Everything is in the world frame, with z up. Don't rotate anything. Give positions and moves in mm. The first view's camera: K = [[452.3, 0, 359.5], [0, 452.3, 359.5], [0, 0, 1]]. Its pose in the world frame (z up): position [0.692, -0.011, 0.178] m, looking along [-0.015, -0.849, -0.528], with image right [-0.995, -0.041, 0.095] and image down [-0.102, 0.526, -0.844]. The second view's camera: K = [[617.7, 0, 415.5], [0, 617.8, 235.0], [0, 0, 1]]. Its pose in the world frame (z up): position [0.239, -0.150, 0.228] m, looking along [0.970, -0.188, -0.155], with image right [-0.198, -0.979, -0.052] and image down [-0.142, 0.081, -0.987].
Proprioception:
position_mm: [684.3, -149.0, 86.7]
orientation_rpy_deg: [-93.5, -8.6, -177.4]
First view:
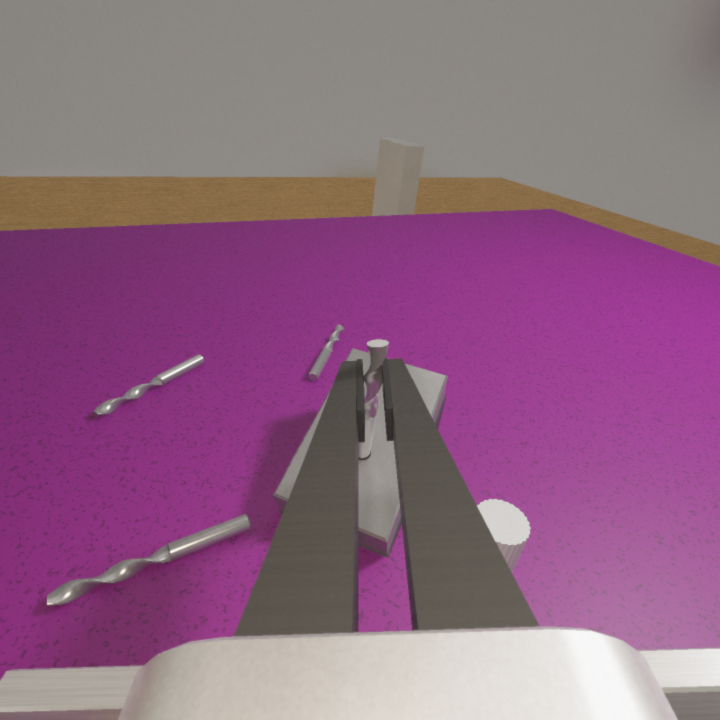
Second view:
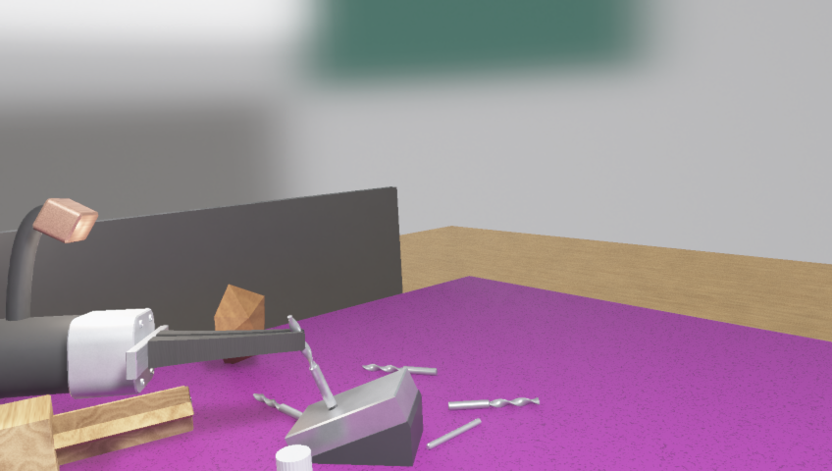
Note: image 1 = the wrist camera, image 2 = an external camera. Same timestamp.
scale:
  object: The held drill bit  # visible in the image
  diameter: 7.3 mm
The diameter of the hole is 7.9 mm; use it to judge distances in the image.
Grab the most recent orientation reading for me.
[-93.5, -8.6, -177.4]

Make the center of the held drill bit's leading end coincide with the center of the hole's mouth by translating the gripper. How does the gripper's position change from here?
[-0.3, -0.5, -1.4]

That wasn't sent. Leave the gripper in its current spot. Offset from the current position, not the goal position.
[0.0, 0.0, 0.0]
